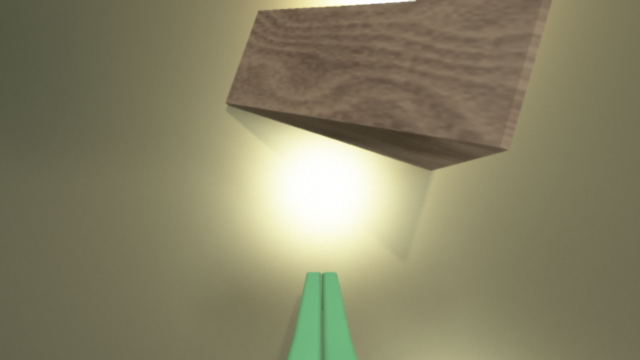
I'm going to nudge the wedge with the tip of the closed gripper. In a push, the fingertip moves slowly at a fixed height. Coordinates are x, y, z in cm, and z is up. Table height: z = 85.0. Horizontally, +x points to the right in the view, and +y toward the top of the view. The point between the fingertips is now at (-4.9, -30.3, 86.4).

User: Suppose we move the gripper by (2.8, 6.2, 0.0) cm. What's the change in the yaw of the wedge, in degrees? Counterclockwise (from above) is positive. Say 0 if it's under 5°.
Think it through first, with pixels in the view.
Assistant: The push goes from (321, 278) to (408, 85).
In the view, it goes mostly up.
The center of mass is at (381, 85).
The push's line passes right of the center of mass.
Pushing up, right of the center of mass, turns it counterclockwise.
Answer: 26
